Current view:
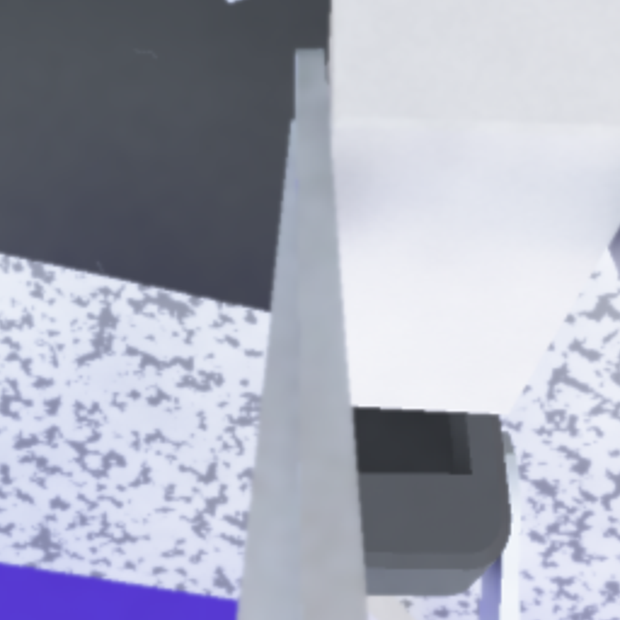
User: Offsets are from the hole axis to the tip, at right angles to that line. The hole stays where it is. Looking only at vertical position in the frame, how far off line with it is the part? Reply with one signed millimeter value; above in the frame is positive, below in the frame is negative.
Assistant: -2 mm
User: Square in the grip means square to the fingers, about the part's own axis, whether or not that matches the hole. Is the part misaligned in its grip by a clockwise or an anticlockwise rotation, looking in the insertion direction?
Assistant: Clockwise
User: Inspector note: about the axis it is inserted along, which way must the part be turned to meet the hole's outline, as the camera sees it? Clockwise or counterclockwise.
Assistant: counterclockwise
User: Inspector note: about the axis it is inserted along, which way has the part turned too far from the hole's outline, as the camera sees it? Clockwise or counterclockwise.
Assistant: clockwise
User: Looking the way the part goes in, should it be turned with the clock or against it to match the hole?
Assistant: Against it
